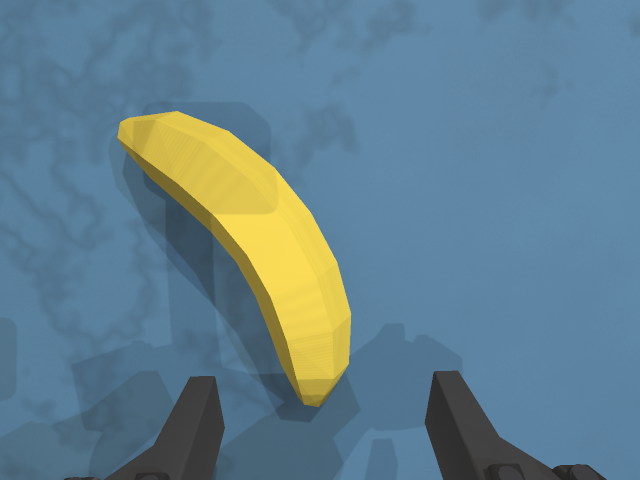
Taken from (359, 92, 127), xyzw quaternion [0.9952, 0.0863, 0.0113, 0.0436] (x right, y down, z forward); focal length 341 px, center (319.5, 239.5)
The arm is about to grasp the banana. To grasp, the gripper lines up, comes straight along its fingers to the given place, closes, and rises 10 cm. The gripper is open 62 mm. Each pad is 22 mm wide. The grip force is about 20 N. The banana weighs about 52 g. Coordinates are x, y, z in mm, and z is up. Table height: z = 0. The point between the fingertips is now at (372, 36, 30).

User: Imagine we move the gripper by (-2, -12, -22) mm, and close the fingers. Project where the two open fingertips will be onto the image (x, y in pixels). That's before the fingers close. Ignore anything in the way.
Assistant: (226, 400) and (396, 396)

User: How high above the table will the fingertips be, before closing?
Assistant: 8 mm

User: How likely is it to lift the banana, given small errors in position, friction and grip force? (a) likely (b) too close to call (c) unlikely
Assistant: c

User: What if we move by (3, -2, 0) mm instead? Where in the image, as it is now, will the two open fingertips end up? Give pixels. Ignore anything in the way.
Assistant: (228, 410) and (436, 405)

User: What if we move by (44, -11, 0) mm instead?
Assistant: (359, 459) and (562, 454)

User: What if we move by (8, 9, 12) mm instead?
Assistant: (244, 402) and (482, 397)
